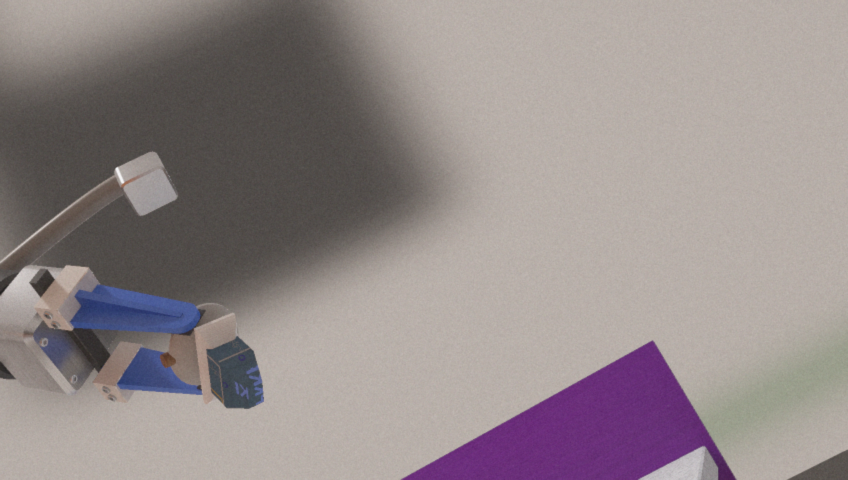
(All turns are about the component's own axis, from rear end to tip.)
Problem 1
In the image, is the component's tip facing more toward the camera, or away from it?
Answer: Toward
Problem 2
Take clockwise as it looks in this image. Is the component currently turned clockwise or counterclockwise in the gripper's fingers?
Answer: Clockwise
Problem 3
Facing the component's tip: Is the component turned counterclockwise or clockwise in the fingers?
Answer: Clockwise
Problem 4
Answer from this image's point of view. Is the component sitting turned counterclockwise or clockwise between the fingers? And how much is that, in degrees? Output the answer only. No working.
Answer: Clockwise, 19°
